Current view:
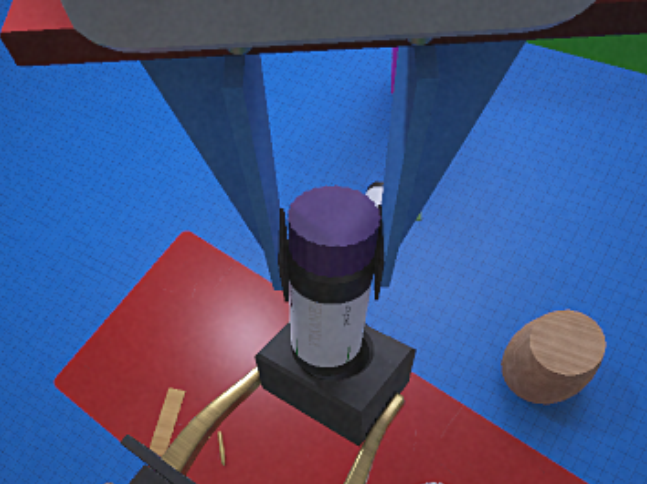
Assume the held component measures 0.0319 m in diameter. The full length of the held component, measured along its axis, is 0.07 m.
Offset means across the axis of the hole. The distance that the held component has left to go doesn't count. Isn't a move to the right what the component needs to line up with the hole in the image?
Yes

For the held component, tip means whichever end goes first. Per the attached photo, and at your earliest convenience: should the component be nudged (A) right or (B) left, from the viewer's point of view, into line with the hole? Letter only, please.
A

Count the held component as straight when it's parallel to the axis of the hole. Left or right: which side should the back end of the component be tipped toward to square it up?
Left

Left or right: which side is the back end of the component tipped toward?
Right

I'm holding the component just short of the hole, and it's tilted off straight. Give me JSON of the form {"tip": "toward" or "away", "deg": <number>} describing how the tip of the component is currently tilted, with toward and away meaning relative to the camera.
{"tip": "away", "deg": 3}

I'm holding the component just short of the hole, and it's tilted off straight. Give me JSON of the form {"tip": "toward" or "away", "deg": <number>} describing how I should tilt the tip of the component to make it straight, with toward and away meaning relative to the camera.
{"tip": "toward", "deg": 3}

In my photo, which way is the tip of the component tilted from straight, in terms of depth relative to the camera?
Away from the camera
